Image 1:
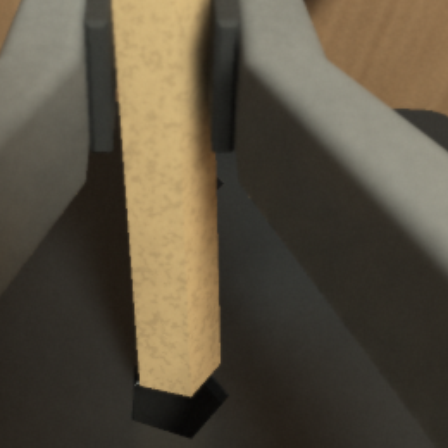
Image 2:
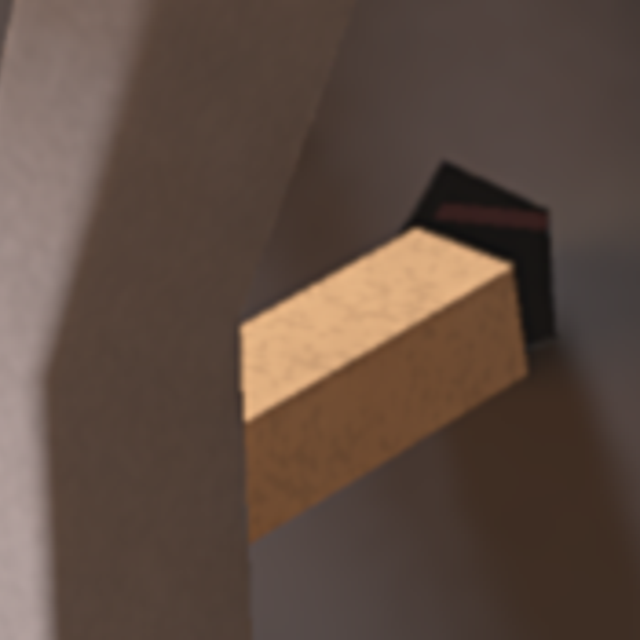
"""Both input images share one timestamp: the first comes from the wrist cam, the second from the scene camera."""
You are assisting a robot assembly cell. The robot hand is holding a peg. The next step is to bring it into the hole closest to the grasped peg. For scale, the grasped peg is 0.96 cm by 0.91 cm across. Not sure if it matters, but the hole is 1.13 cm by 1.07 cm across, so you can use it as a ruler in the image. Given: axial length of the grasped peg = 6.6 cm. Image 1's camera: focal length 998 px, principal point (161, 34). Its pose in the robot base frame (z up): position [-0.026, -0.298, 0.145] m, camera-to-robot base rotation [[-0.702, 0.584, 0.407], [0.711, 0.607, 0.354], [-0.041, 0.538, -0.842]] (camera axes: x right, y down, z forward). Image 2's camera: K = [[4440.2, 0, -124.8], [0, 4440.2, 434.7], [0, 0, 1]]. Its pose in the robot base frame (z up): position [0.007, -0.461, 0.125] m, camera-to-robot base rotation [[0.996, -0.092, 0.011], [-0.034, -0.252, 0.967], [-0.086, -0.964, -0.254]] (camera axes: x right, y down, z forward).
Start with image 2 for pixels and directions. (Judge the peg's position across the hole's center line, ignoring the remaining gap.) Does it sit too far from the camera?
Yes.
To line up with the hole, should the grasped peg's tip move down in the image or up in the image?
Up
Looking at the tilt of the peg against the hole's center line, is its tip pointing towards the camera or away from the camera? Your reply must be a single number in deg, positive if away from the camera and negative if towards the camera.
0
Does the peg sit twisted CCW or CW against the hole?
It sits twisted 2° CCW.
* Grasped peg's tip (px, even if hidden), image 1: (176, 369)
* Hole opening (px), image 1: (175, 393)
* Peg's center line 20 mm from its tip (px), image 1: (169, 228)
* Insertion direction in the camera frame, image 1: [0.00, 0.84, 0.54]
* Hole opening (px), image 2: (476, 267)
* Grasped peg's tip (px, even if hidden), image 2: (460, 312)
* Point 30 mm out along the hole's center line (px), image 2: (111, 400)
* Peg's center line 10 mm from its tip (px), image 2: (354, 374)
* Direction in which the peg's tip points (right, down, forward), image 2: [0.64, -0.34, 0.69]
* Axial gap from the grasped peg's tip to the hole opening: 2 mm
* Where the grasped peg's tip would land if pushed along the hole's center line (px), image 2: (478, 306)
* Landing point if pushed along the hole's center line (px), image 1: (176, 378)
